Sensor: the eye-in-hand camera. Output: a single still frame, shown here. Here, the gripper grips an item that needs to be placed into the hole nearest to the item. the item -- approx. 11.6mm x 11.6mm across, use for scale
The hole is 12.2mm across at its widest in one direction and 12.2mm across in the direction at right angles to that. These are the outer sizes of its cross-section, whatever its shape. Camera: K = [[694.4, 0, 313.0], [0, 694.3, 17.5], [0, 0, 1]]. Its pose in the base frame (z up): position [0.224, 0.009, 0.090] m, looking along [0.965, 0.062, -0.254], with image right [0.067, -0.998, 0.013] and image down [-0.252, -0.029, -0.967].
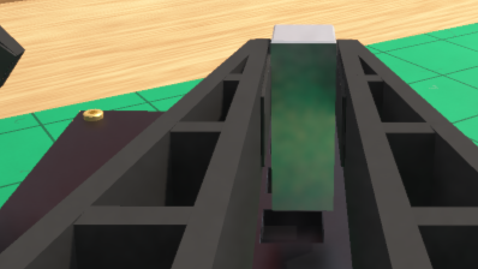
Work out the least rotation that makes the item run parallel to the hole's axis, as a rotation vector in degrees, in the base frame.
[0, 0, 0]

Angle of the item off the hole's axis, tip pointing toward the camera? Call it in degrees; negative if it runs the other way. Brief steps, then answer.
Tip at (302, 196)
30 mm back along its center line: (303, 52)
If it were straight, that would be at (304, 52)
The difference has a component of 0.1 px away from the camera
At about 1.61 px/mm, that's 0.1 / 1.61 = 0.1 mm
Its top leans asin(0.1 / 30) = 0° that way
Final answer: 0

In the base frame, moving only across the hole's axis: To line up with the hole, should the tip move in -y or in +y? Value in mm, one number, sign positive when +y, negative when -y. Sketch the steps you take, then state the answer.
Move right ≈ -2.0 mm, along [0.09, -1.00, 0.00]
Move away from the camera ≈ 0.8 mm, along [1.00, 0.09, 0.00]
y: -2.0 × -1.0 + 0.8 × 0.09 = 2.1 mm
Final answer: 2.1

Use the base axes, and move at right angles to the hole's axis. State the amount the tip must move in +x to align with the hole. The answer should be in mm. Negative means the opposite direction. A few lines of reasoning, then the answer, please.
Move right ≈ -2.0 mm, along [0.09, -1.00, 0.00]
Move away from the camera ≈ 0.8 mm, along [1.00, 0.09, 0.00]
x: -2.0 × 0.09 + 0.8 × 1.0 = 0.6 mm
Final answer: 0.6

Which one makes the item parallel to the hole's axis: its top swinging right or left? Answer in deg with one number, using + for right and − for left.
0

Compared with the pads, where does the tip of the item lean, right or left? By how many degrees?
0°

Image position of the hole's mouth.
(292, 225)

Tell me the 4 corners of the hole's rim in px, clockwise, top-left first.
(263, 209), (322, 209), (323, 242), (260, 242)

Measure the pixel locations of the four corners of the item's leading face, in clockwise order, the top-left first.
(274, 182), (331, 182), (333, 212), (271, 212)

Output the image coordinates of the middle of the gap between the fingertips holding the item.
(303, 67)

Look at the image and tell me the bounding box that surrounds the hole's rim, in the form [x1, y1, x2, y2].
[260, 209, 323, 242]

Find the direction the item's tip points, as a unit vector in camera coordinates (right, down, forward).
[-0.01, 0.97, 0.25]

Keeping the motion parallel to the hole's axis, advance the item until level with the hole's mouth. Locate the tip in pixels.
(302, 227)

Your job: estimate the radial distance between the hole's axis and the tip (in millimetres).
2.2
